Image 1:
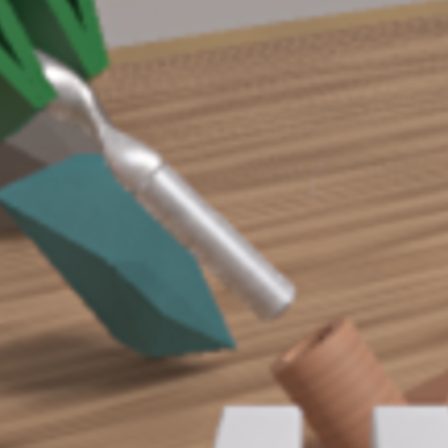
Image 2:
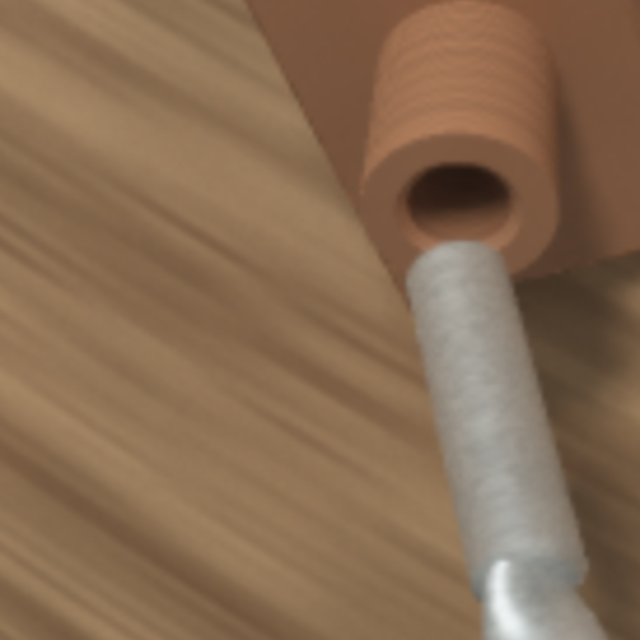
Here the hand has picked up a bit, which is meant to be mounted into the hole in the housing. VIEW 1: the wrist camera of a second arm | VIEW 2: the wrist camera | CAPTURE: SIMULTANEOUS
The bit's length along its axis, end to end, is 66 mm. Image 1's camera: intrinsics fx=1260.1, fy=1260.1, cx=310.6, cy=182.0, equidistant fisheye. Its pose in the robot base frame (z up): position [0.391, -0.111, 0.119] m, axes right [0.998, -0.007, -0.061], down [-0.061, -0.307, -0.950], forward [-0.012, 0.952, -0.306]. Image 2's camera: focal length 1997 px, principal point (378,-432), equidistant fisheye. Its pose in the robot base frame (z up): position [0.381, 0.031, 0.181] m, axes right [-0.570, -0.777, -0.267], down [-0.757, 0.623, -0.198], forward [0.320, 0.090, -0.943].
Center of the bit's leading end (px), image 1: (282,308)
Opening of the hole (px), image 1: (307,343)
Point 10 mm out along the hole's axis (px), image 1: (271,292)
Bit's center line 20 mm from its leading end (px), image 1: (190,219)
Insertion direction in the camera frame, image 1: [0.57, 0.82, 0.08]
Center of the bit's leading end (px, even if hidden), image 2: (455,271)
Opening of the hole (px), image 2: (458,211)
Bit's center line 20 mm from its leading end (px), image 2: (504,473)
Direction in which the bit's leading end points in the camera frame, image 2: [-0.13, -0.38, 0.92]
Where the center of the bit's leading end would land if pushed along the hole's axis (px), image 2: (459,212)
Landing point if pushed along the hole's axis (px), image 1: (307,343)

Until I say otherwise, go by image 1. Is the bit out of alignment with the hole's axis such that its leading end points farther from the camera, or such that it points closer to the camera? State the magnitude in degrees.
4° farther

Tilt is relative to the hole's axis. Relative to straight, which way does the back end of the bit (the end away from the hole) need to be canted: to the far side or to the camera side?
Far side

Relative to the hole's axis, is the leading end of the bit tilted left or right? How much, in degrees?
11° right

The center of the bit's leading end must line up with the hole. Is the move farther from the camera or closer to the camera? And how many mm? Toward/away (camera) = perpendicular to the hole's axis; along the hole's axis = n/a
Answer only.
0.1 mm closer
